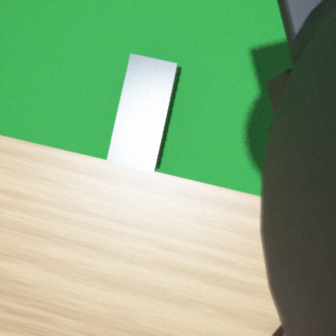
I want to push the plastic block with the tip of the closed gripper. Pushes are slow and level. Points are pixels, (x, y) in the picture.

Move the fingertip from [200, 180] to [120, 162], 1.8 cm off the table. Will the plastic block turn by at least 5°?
Yes.
